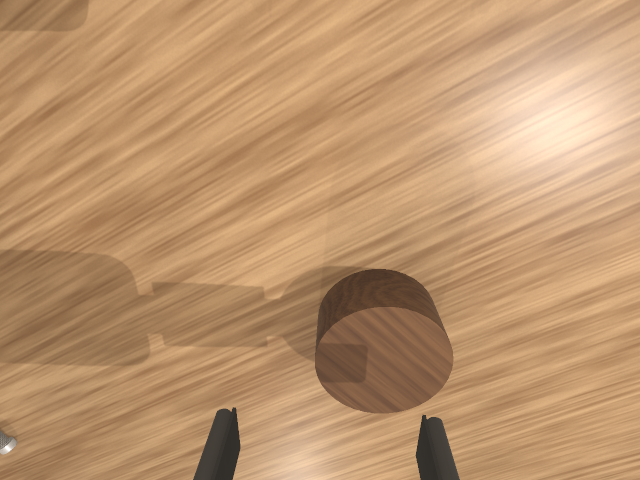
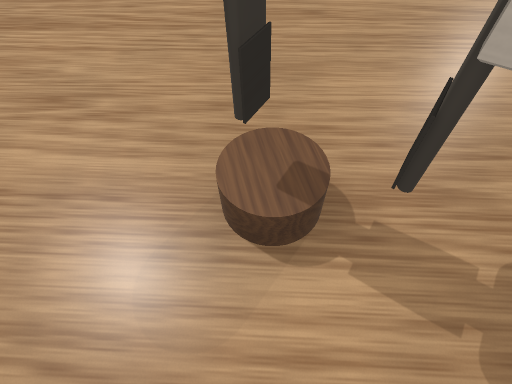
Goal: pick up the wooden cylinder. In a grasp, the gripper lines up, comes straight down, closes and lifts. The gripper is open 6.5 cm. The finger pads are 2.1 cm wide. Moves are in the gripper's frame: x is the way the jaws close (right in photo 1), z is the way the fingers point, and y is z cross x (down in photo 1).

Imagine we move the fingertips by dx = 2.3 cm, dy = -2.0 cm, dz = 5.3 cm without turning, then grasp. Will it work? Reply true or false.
true

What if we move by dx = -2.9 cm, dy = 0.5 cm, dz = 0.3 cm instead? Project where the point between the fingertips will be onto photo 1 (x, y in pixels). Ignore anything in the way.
(252, 430)

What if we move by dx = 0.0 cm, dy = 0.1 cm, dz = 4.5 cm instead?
(329, 349)
